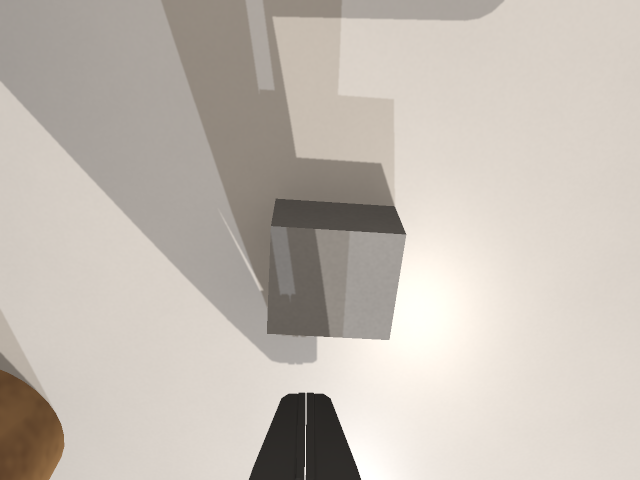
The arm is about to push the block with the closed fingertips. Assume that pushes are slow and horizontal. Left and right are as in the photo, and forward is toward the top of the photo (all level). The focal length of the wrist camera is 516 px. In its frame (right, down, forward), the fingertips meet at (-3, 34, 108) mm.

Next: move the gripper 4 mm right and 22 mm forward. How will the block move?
It slides along with almost no turn.

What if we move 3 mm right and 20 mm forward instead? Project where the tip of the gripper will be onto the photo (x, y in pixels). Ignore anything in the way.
(320, 322)

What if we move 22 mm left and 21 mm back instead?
(207, 475)

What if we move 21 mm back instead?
(307, 473)
